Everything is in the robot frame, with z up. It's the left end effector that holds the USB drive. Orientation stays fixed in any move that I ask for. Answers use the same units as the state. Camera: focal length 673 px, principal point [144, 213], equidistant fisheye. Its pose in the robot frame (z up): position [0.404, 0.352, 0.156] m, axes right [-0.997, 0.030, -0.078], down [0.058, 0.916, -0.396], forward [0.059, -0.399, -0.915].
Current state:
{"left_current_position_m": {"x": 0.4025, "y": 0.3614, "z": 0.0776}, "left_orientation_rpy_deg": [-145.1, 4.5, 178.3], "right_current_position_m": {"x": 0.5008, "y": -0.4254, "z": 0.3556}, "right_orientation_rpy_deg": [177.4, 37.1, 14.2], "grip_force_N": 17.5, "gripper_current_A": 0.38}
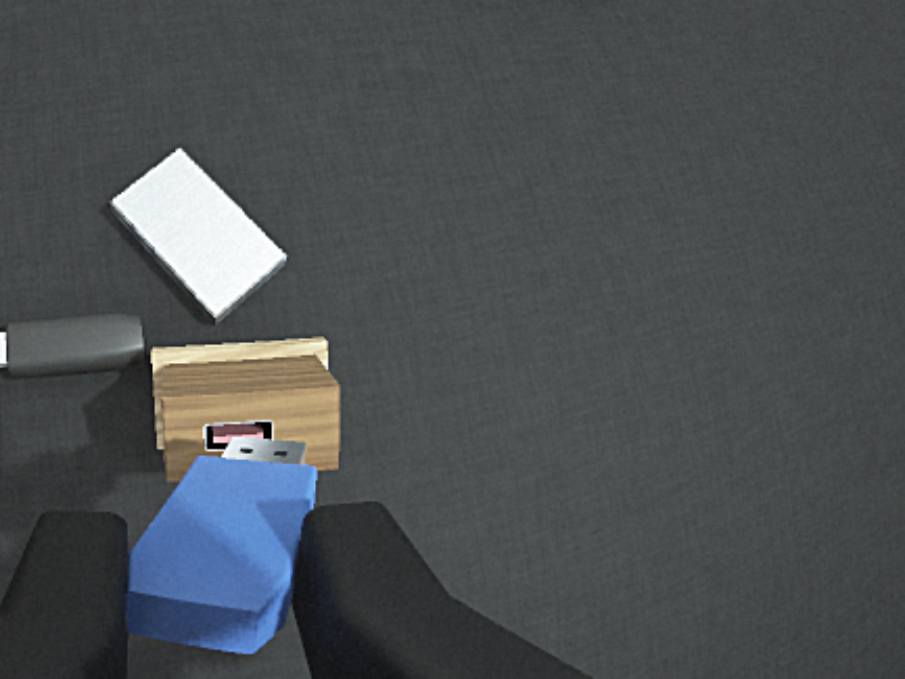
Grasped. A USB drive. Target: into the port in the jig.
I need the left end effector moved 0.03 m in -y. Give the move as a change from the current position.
{"x": 0.0000, "y": -0.0300, "z": 0.0000}

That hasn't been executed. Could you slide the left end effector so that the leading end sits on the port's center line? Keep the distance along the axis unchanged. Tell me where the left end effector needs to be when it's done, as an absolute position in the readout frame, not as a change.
{"x": 0.4059, "y": 0.3654, "z": 0.0757}
